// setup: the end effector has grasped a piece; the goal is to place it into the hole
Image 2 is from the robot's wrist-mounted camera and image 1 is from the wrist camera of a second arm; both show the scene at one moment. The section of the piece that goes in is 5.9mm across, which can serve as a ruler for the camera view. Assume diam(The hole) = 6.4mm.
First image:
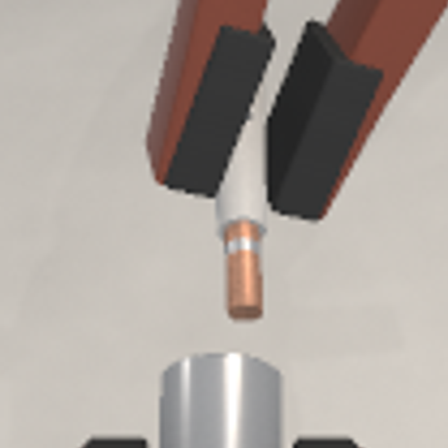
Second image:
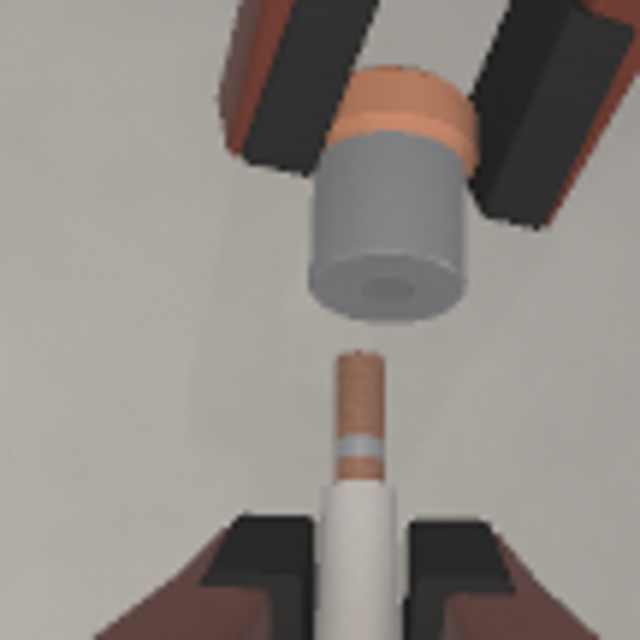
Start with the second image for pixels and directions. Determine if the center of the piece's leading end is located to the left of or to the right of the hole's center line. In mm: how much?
Left, 3.1 mm

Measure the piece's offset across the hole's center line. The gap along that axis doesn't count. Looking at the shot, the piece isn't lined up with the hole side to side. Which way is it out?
Left

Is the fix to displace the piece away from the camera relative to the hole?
Yes

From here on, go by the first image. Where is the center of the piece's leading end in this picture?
(245, 313)

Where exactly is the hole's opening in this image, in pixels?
(221, 377)

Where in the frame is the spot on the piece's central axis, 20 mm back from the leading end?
(240, 210)

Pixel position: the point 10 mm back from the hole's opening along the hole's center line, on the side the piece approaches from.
(221, 320)

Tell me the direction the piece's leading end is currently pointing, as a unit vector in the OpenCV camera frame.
[0.03, 0.89, -0.45]

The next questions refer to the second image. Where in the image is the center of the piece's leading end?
(360, 360)

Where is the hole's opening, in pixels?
(387, 290)

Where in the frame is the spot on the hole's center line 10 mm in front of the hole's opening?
(386, 366)

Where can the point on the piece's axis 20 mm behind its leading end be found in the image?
(359, 527)

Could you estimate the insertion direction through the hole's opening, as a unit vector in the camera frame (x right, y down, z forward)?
[0.02, -0.92, 0.39]

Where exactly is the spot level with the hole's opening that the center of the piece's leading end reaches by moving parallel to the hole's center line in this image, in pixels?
(362, 279)

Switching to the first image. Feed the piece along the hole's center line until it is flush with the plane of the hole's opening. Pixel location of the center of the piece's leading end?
(245, 373)

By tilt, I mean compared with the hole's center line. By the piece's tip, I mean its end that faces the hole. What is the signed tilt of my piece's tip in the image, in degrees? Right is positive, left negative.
1.8°

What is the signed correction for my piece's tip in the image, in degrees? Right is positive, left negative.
-1.8°
